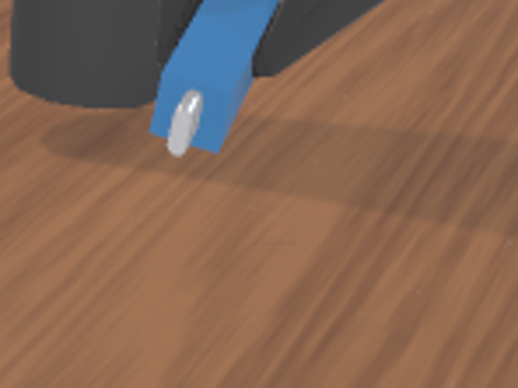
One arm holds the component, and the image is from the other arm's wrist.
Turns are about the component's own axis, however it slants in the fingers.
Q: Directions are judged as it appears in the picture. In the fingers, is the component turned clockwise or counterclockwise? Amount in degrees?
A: 13° clockwise
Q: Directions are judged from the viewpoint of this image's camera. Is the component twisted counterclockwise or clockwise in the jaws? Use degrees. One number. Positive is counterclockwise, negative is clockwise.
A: -13
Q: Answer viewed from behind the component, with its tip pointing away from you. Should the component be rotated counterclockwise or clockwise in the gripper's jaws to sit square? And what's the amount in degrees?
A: 13° clockwise
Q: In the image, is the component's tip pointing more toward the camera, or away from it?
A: Toward
